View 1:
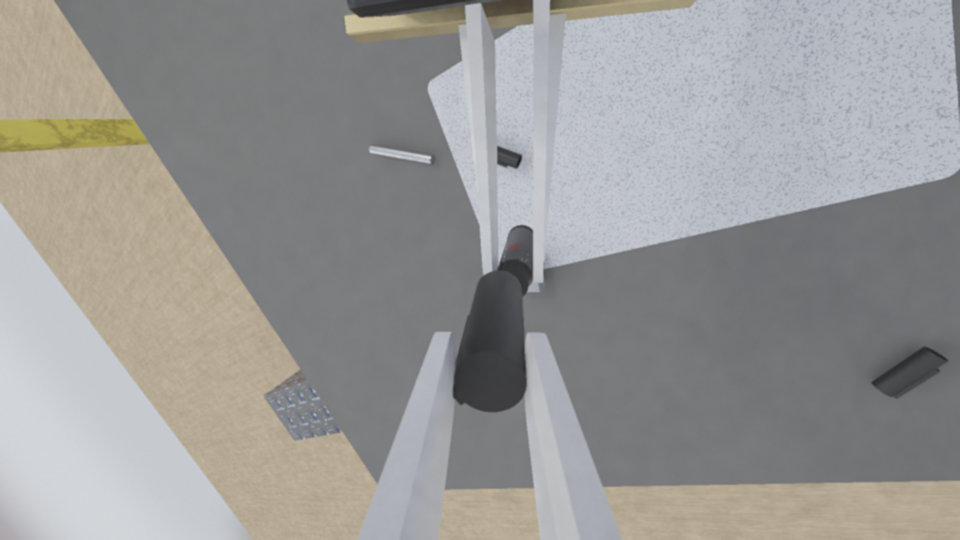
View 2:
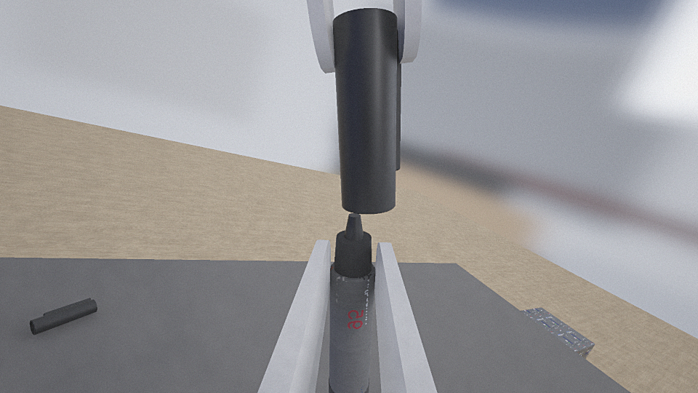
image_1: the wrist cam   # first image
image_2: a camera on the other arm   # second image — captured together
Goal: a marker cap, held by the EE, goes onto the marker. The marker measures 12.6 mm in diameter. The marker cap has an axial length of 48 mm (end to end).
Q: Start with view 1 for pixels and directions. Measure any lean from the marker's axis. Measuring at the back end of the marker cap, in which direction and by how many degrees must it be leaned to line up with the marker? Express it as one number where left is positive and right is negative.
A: +4°
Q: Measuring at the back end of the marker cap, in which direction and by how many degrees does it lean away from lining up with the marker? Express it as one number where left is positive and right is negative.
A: -4°
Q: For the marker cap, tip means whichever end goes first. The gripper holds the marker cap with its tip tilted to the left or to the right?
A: The tip is tilted to the left.
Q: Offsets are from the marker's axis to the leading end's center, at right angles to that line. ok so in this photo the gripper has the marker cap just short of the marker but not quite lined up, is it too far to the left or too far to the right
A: too far to the left
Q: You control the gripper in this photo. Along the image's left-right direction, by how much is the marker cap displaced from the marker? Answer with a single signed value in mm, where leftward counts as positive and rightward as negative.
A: +4.5 mm
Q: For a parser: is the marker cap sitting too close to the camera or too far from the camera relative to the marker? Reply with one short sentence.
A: It is too close to the camera.
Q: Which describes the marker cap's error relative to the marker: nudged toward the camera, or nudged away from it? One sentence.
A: It's nudged toward the camera.
